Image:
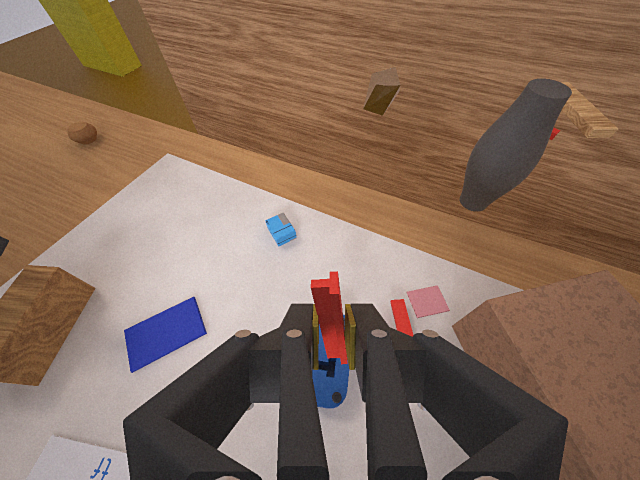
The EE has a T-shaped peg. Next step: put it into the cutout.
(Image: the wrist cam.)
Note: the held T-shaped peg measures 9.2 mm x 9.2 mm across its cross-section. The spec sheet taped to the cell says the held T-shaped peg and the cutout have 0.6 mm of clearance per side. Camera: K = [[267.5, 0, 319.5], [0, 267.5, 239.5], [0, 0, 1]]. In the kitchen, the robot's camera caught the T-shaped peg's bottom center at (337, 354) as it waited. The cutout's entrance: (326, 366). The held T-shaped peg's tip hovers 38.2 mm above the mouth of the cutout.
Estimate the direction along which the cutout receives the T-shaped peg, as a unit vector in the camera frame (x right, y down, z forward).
[0.02, 0.56, 0.83]
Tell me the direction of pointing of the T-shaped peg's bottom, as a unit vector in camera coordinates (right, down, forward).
[0.12, 0.72, 0.68]
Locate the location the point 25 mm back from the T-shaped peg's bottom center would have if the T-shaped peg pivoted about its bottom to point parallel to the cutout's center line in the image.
(339, 341)
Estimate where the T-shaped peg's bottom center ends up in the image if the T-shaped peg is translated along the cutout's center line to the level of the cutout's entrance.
(335, 367)
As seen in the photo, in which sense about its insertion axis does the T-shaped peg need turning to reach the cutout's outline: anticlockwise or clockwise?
clockwise
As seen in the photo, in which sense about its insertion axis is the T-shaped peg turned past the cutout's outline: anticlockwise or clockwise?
anticlockwise
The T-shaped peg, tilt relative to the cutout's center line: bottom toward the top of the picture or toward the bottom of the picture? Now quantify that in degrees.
13° down
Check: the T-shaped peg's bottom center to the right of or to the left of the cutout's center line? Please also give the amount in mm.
5.2 mm right
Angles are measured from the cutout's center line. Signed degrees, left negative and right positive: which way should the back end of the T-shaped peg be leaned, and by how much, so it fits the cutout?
+6°
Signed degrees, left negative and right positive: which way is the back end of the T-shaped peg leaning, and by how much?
-6°
